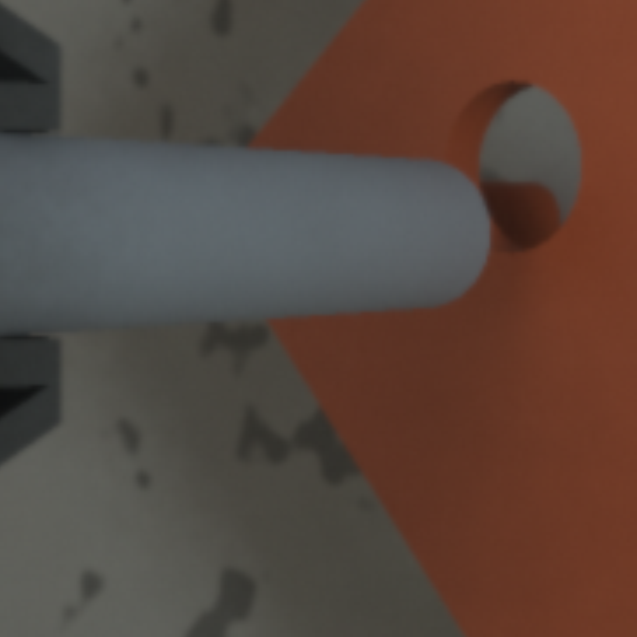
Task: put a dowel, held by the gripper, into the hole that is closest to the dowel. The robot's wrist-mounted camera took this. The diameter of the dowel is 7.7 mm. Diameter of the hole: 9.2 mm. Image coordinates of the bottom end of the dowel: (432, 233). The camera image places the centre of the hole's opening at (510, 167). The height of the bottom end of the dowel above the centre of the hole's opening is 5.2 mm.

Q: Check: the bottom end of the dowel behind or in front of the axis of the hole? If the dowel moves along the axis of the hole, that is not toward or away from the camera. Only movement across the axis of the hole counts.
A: behind
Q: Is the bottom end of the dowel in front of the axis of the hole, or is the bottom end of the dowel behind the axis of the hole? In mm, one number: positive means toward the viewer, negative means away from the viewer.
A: -1.1
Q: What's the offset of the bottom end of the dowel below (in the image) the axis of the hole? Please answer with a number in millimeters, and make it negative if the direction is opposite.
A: 3.6
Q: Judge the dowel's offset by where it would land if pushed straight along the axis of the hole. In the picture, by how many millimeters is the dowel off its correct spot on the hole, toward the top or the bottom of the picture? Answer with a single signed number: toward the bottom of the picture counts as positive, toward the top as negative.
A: +3.6 mm
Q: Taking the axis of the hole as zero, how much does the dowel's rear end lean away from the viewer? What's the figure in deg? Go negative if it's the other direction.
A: -11.8
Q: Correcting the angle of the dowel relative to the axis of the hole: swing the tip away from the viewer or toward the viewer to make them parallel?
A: toward
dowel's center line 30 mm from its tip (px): (90, 234)
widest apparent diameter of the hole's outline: 171 px
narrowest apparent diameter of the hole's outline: 137 px
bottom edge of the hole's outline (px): (509, 252)
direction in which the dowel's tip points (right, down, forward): [0.47, 0.00, 0.88]
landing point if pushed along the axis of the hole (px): (492, 233)
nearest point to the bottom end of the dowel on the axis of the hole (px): (450, 164)
